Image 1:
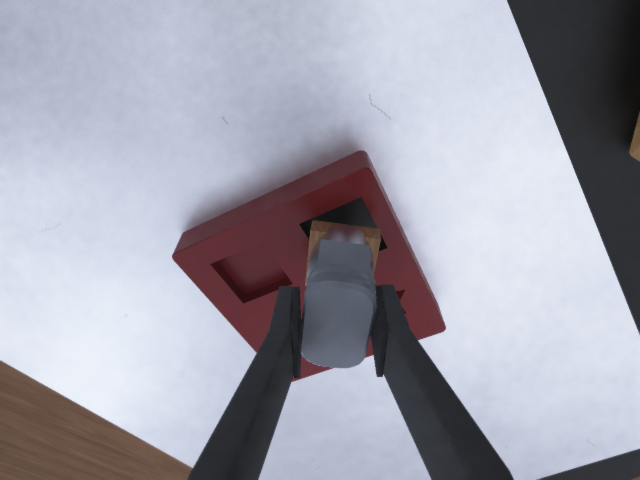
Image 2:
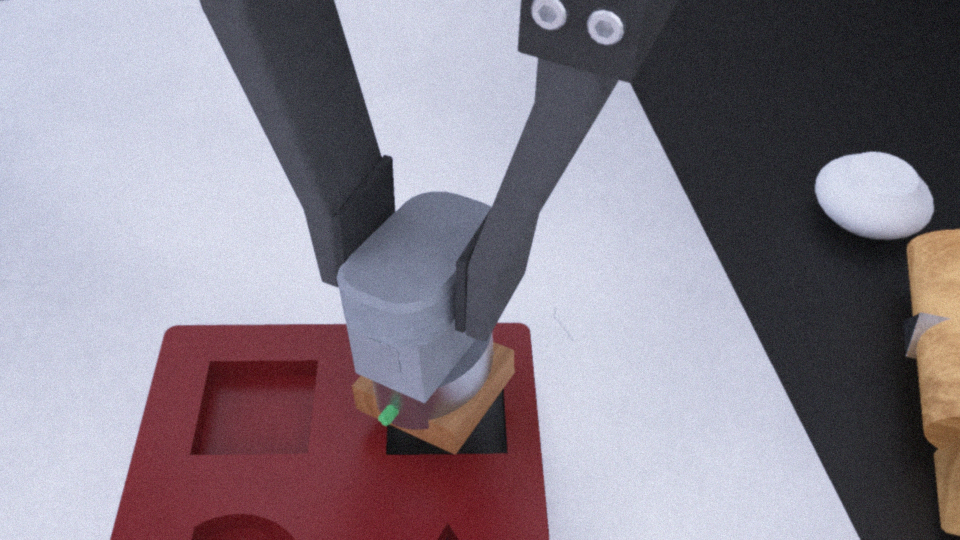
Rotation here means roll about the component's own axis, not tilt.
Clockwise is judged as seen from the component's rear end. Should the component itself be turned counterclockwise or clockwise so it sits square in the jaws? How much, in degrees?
Counterclockwise, 6°

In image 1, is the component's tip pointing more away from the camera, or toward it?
Away
